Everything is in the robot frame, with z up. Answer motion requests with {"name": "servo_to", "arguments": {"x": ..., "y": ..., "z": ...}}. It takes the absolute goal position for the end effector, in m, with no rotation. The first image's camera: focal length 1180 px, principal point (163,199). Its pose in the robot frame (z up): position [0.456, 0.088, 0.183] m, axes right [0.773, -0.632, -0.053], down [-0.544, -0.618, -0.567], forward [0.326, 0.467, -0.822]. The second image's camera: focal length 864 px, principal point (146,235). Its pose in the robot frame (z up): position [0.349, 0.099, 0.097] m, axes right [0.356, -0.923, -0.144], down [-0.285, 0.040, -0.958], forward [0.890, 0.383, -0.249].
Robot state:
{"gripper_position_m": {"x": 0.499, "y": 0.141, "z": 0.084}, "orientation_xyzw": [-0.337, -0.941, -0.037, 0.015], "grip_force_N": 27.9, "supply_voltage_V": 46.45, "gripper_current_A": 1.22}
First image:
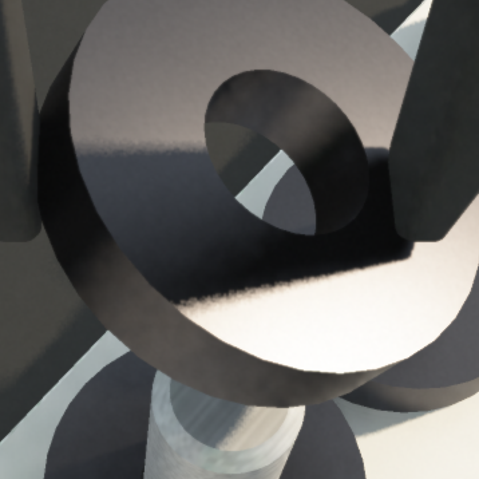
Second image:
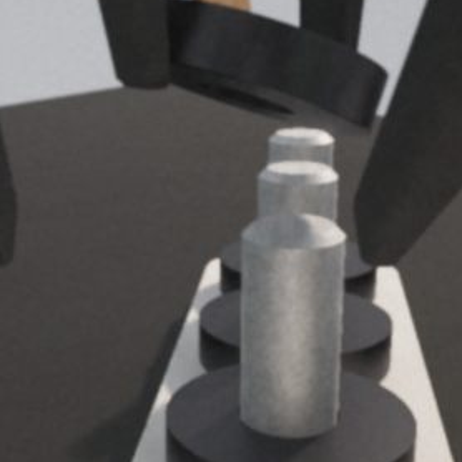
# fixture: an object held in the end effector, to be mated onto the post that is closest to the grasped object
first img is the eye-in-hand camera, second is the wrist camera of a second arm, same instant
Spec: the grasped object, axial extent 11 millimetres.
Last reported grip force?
27.9 N
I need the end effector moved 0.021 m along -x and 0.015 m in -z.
{"name": "servo_to", "arguments": {"x": 0.478, "y": 0.141, "z": 0.069}}
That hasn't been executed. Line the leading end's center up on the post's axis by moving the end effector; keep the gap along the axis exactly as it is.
{"name": "servo_to", "arguments": {"x": 0.491, "y": 0.130, "z": 0.083}}
